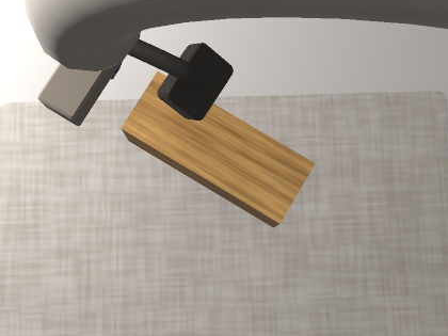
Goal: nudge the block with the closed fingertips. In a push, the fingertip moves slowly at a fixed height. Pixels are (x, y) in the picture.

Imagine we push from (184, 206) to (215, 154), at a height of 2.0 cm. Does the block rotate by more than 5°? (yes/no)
no
